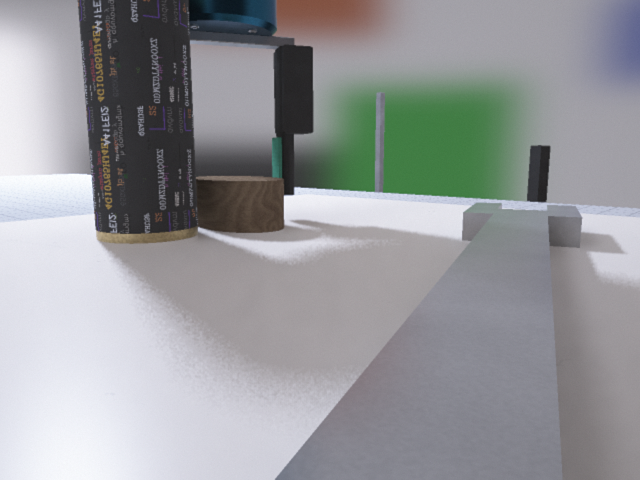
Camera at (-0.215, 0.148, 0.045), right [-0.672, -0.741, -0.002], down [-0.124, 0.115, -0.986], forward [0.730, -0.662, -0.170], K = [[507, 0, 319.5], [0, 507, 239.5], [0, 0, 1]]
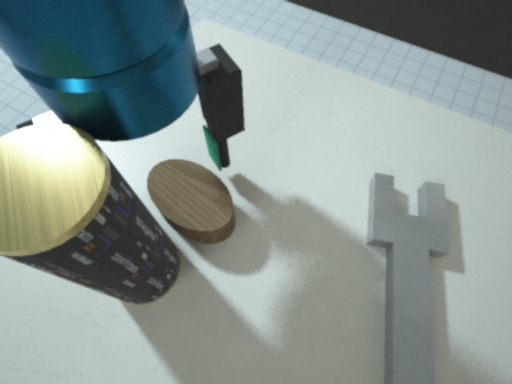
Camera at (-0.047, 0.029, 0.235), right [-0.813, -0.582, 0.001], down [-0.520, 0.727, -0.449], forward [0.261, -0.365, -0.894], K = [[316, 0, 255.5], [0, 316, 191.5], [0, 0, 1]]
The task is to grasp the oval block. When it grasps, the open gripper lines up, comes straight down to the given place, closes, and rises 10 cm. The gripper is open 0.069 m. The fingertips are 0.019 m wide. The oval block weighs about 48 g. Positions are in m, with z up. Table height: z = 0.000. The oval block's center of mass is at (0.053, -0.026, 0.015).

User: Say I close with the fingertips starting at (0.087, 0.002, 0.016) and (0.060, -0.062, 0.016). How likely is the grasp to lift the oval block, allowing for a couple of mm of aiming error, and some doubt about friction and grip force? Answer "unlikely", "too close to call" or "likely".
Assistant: likely
